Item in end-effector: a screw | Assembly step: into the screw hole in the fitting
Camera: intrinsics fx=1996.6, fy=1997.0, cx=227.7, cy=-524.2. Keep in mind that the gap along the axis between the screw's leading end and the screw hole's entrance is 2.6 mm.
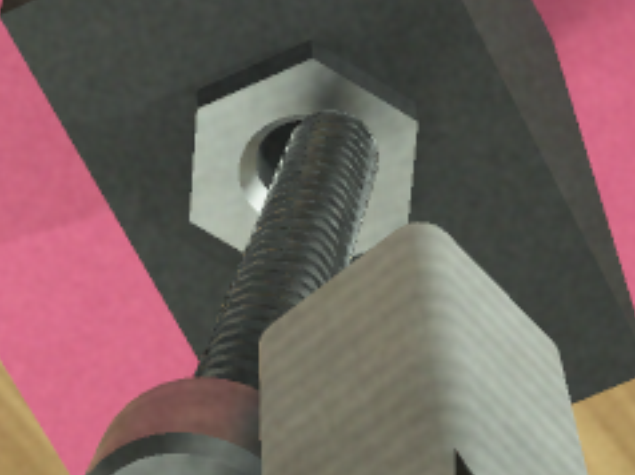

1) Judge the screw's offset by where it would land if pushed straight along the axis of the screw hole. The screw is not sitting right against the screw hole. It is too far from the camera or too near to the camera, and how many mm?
Too near to the camera, by 3.0 mm.
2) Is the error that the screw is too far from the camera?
No
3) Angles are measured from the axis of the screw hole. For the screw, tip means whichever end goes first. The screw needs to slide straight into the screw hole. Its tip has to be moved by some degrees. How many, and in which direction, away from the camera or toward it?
11 degrees, toward the camera.
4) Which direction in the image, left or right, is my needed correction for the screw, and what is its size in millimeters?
Left, 2.1 mm
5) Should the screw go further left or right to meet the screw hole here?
left
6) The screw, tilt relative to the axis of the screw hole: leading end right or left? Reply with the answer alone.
right
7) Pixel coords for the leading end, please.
[334, 151]
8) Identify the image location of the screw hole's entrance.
[302, 171]
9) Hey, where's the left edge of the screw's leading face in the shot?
[290, 151]
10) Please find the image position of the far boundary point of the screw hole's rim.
[306, 213]
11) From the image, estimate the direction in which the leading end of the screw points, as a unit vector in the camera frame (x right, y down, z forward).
[0.19, -0.07, 0.98]
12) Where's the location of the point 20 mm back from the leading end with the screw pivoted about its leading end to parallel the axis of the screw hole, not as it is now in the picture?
[353, 361]
